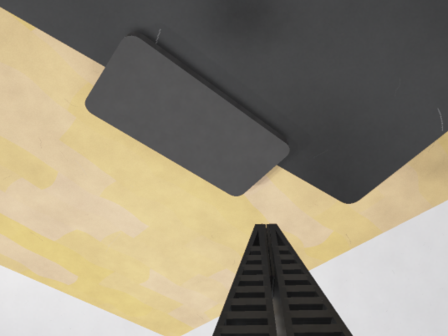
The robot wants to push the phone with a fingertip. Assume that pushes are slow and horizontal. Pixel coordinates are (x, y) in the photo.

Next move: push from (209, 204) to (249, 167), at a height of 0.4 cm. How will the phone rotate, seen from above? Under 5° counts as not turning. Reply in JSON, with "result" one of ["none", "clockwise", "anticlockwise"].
{"result": "anticlockwise"}
